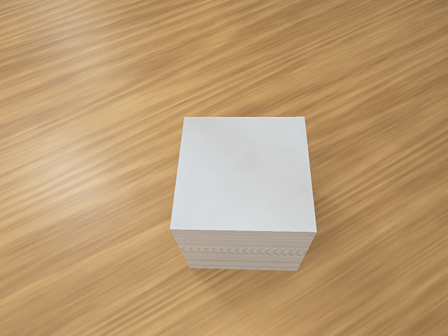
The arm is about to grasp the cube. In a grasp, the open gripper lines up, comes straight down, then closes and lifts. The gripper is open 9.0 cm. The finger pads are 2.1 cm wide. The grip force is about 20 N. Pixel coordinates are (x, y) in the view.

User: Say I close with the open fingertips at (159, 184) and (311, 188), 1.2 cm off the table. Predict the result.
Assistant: It's held firmly, and lifts cleanly.
